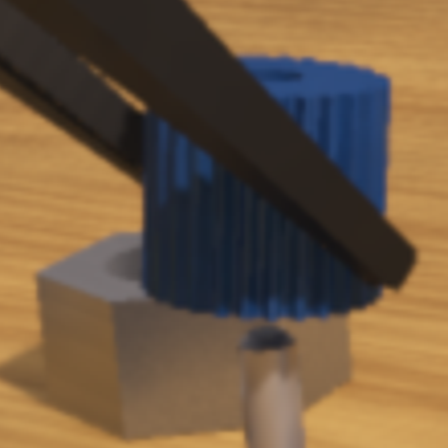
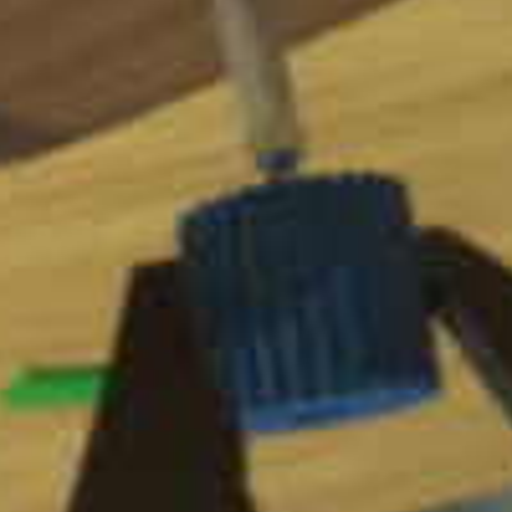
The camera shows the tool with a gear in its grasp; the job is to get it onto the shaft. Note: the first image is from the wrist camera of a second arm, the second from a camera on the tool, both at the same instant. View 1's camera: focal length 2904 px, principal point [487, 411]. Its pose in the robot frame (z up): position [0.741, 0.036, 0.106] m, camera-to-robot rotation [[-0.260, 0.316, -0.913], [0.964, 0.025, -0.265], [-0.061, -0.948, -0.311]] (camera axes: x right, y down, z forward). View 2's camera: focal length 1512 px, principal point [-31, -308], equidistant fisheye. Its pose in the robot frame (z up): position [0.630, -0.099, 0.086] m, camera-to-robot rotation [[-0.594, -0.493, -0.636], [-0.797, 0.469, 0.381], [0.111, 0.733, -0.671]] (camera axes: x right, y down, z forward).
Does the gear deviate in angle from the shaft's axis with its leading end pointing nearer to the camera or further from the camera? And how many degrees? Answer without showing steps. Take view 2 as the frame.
Nearer, 5°
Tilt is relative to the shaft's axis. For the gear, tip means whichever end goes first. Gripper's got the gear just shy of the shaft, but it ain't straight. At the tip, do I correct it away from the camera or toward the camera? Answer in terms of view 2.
Away
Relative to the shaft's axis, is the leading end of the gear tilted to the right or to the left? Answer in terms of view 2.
Right
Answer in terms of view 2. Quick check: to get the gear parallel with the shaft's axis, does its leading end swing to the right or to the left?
Left
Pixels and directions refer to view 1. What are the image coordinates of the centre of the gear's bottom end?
[262, 290]
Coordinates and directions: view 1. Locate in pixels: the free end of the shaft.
[265, 331]
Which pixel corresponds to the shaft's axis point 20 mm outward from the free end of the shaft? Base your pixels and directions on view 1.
[246, 110]
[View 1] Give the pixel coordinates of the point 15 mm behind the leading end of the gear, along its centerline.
[267, 123]
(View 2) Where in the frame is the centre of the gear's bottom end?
[292, 207]
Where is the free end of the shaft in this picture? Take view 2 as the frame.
[283, 170]
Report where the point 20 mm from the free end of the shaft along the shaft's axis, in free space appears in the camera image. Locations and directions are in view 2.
[330, 375]
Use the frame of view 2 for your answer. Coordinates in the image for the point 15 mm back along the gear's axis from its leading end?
[315, 368]
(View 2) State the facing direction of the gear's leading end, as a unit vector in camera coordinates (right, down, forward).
[-0.06, -0.81, 0.59]
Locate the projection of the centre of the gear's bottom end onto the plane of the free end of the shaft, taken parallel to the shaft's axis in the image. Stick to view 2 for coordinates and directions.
[283, 170]
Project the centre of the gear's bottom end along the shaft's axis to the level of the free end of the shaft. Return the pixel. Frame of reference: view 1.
[265, 331]
